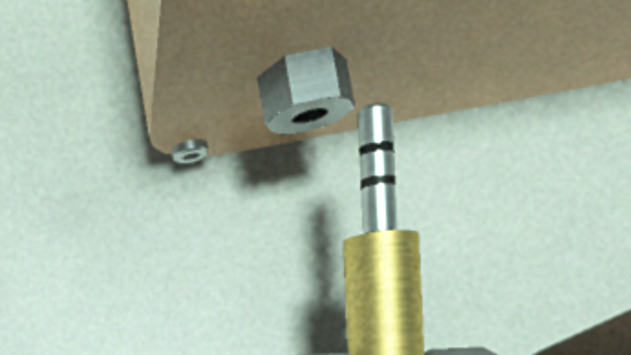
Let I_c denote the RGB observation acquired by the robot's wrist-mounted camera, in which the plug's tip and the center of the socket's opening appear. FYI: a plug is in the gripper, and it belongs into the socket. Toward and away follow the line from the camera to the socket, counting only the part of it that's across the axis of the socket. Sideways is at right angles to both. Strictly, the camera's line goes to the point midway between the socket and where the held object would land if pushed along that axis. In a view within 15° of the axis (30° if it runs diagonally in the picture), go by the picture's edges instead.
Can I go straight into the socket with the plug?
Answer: No. Swing the plug's back end 7.0° right and 3.8° to the near side, pivoting on its tip. Shift the plug 0.67 cm left and 0.59 cm to the far side. Then slide it straight in.

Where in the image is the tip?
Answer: (374, 106)

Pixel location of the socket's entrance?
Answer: (309, 115)

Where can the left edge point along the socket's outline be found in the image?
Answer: (291, 120)

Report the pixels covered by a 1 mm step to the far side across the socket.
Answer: 3.1

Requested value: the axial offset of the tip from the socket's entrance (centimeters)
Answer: 0.32 cm

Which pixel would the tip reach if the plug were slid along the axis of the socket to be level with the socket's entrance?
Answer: (369, 78)

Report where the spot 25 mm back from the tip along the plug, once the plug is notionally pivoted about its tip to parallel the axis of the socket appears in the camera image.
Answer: (416, 334)
